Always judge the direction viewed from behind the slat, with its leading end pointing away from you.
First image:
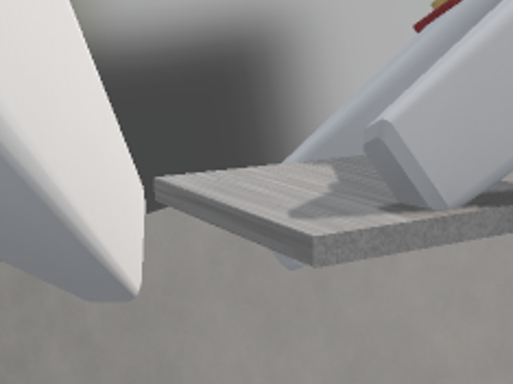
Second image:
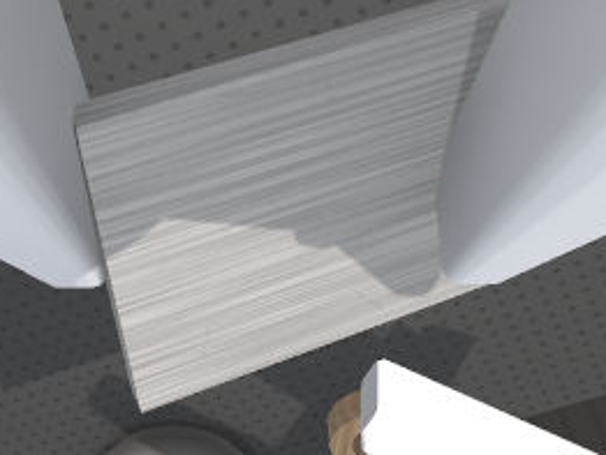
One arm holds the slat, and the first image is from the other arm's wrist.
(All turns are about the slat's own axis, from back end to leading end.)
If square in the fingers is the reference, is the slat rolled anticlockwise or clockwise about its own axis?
anticlockwise
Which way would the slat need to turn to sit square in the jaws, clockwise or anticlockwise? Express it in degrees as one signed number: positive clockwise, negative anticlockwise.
22
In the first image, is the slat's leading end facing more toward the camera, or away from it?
toward
